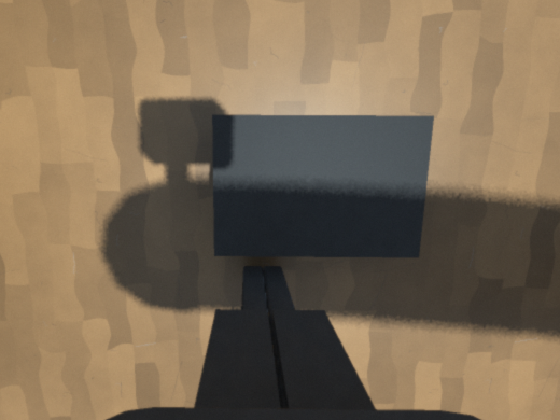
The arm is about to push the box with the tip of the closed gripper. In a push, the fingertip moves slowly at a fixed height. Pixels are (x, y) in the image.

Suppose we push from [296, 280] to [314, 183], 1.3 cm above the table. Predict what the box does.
It slides along with almost no turn.
